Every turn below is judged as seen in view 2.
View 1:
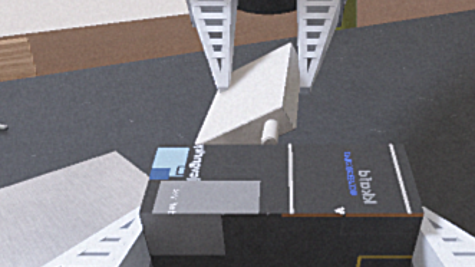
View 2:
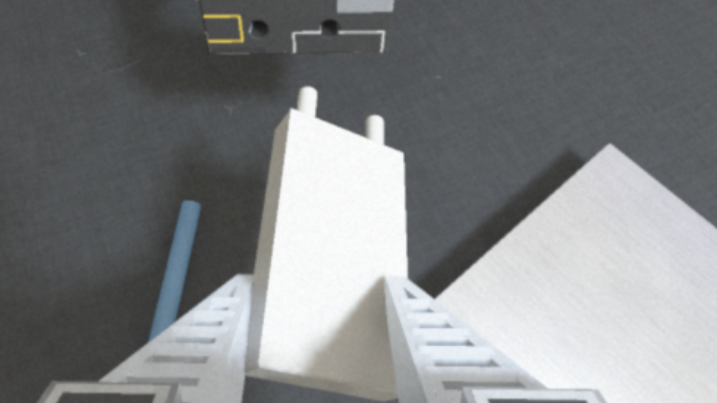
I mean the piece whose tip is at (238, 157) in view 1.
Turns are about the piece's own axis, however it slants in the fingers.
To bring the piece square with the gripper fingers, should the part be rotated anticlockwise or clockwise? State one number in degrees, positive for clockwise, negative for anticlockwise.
-28
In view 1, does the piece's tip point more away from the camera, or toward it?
toward
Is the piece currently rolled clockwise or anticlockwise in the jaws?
clockwise
